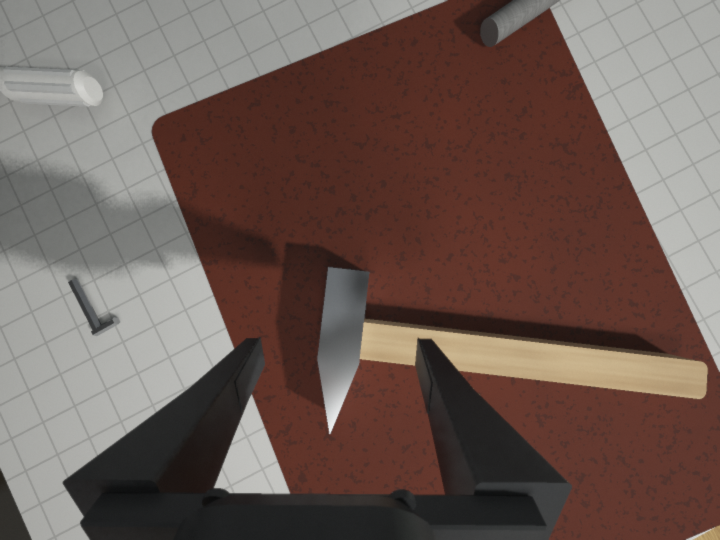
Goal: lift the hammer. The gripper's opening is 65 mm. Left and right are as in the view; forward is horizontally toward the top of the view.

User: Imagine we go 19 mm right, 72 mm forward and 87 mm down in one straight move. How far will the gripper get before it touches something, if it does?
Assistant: About 82 mm
